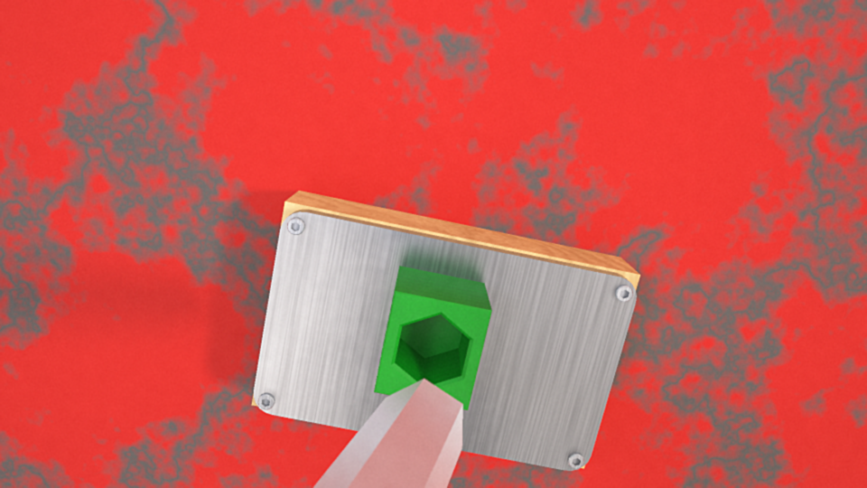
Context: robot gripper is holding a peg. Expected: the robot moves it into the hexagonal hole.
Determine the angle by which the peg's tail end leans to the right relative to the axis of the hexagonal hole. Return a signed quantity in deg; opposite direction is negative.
-12

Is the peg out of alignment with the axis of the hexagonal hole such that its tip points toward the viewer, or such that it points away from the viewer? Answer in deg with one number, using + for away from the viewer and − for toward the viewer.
+6

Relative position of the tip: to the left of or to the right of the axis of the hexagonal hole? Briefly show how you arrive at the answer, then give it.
Tip at (423, 422), hexagonal hole at (432, 352)
Gap along the axis ≈ 44.6 mm
Pushed straight in, it lands at (425, 355)
Its miss has a component of 7.0 px to the left
Scale that way ≈ 3.09 px/mm
Offset = 7.0 / 3.09 = 2.3 mm
=> Left

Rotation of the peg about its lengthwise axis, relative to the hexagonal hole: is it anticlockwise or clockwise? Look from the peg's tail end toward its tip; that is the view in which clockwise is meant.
Anticlockwise

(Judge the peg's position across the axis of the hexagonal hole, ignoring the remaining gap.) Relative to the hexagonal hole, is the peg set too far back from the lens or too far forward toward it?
Too far back from the lens, 1.1 mm.

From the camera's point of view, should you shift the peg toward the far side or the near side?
The near side
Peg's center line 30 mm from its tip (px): (393, 474)
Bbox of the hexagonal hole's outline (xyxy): [395, 316, 469, 387]
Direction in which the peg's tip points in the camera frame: [0.20, -0.11, 0.97]
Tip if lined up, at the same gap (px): (432, 418)
